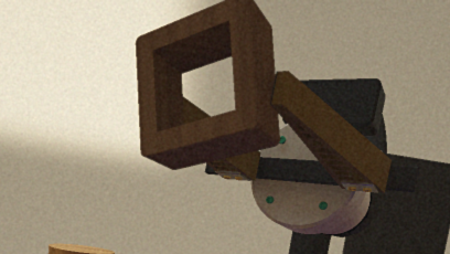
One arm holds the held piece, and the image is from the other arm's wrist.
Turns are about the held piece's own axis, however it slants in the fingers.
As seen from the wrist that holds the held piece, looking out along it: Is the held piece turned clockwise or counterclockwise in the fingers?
clockwise
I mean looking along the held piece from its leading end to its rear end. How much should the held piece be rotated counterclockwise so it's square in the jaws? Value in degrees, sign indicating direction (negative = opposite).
-16
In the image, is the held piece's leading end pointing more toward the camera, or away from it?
toward
